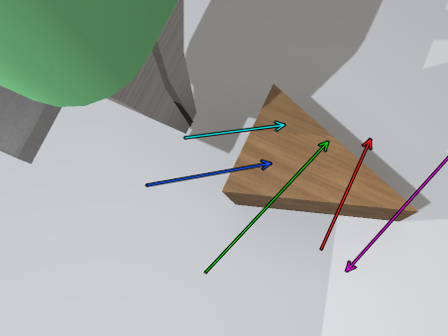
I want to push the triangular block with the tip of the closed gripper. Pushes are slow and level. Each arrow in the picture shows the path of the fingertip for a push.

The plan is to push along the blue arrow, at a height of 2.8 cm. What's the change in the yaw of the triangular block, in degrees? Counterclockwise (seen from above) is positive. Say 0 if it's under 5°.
0
